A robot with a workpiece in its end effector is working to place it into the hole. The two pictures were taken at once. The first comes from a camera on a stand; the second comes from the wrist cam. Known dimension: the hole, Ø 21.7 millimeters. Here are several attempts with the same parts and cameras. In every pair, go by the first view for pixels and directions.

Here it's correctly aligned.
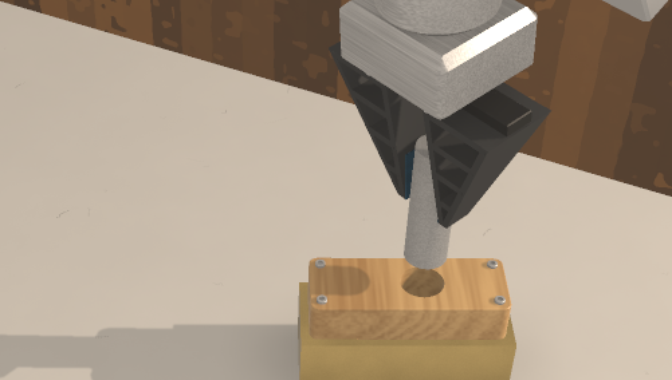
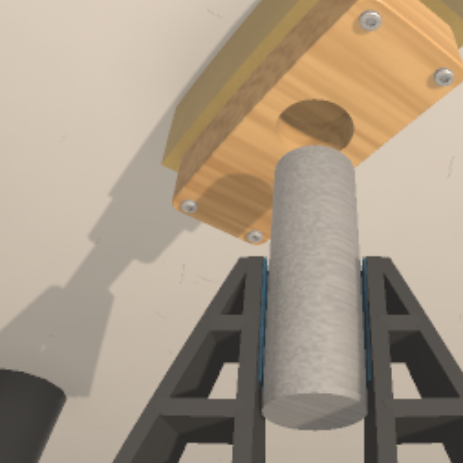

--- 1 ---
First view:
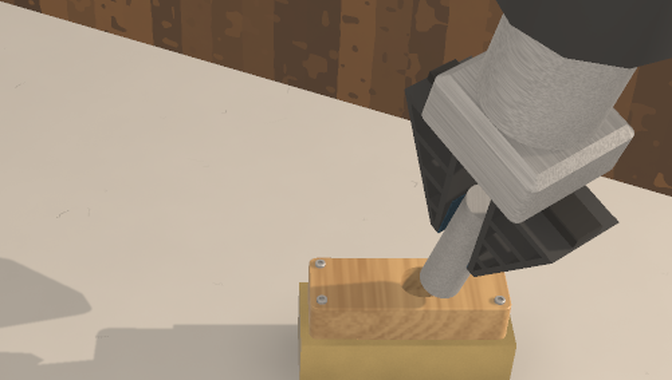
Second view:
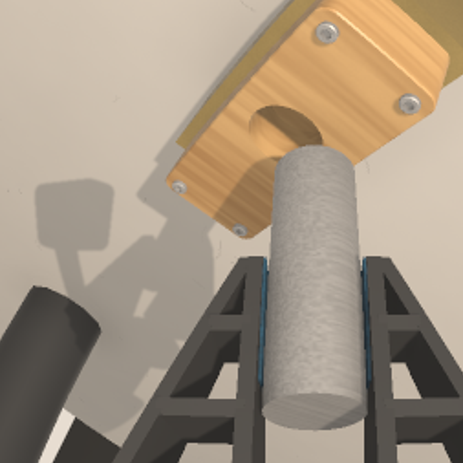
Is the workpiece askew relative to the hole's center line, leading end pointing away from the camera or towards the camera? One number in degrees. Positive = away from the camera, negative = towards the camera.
13
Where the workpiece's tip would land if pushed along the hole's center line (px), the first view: (438, 296)
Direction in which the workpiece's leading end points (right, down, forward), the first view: [-0.24, 0.54, 0.80]

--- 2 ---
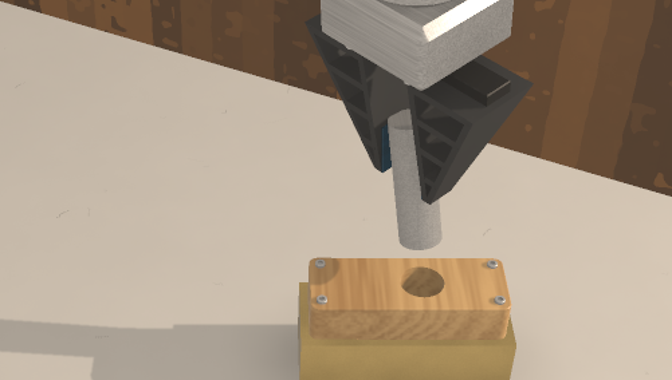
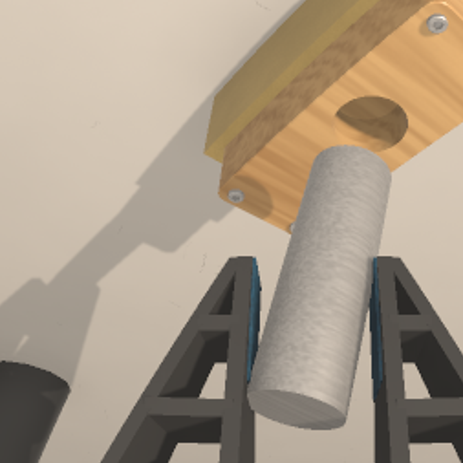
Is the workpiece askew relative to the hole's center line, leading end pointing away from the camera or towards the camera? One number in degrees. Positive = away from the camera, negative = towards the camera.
-7
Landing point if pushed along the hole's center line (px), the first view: (416, 272)
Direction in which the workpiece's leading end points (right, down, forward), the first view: [0.12, 0.83, 0.54]

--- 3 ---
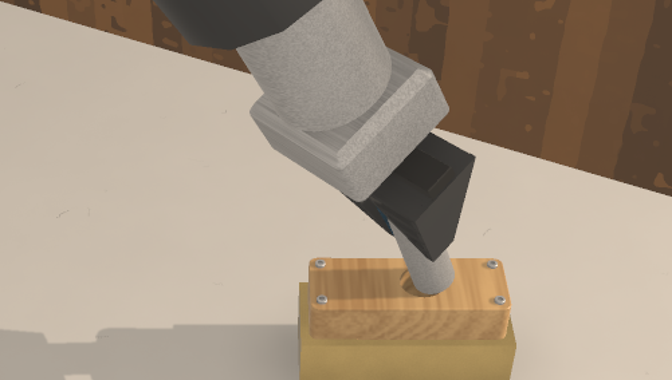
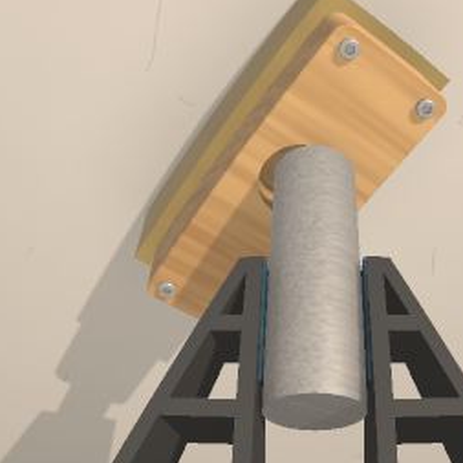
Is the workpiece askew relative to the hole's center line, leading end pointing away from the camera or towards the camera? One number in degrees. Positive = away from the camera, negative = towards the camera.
12
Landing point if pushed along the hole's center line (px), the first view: (433, 282)
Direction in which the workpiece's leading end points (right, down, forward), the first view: [0.30, 0.62, 0.73]

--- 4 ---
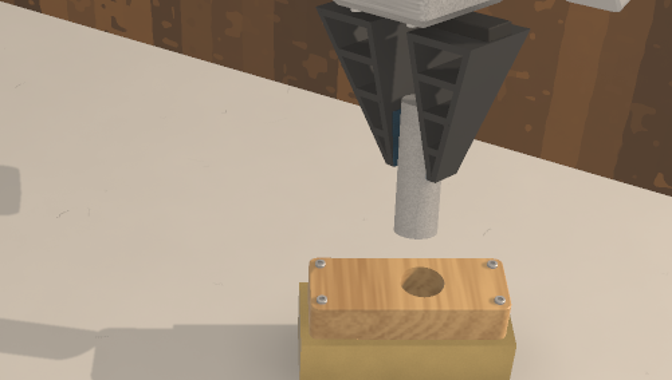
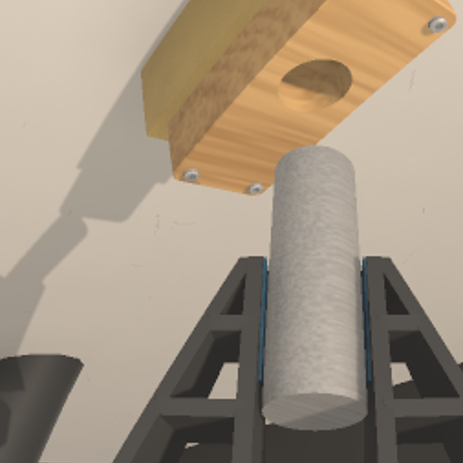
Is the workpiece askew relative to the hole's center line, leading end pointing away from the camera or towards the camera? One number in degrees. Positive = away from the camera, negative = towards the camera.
-17
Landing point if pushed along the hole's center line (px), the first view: (410, 275)
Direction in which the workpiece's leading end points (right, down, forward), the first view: [-0.03, 0.92, 0.40]

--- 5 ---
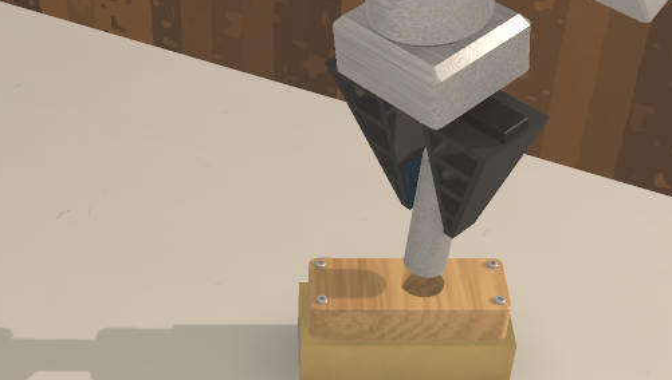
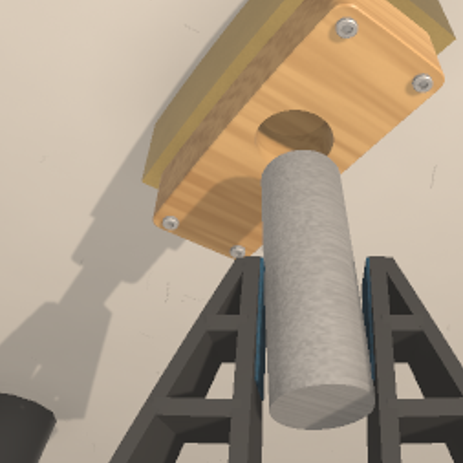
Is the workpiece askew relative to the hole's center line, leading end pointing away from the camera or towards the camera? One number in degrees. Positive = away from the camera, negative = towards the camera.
0
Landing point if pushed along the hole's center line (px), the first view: (422, 284)
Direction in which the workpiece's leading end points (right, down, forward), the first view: [-0.09, 0.74, 0.66]
